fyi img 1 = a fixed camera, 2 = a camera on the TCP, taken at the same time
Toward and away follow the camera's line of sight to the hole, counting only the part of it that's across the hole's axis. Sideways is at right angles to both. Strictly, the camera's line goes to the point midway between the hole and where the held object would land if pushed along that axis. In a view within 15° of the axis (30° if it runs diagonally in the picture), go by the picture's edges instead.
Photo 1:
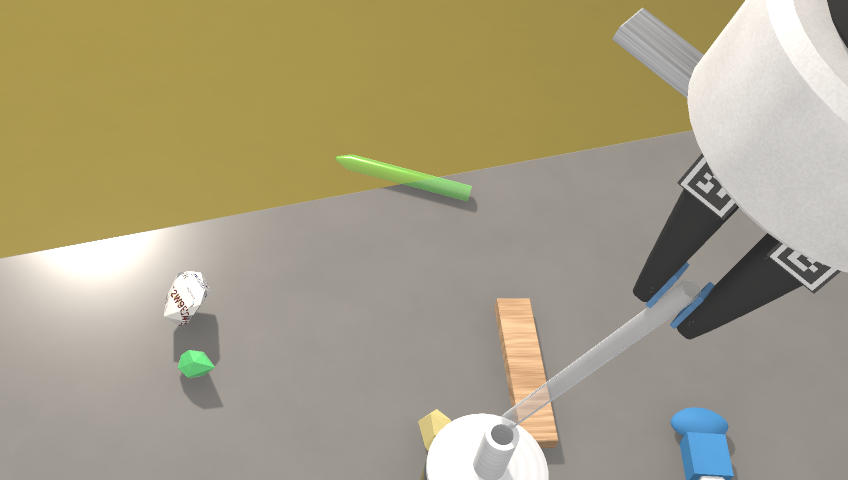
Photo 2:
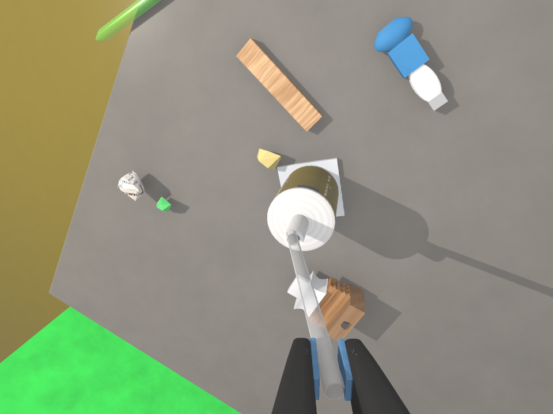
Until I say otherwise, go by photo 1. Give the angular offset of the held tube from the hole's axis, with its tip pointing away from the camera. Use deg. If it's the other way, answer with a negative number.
1
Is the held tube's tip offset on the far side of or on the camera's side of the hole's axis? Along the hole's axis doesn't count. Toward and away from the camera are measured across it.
Far side
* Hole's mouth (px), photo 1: [502, 434]
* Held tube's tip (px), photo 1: [508, 420]
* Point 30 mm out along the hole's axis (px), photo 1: [516, 401]
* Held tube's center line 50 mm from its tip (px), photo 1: [564, 380]
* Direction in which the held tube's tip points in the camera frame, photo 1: [-0.38, 0.47, 0.80]
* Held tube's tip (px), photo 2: [291, 233]
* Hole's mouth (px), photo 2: [293, 239]
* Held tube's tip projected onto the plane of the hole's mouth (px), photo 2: [291, 232]
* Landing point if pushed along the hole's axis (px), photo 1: [507, 423]
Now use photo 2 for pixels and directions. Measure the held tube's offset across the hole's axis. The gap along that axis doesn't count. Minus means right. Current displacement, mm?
3.2 mm
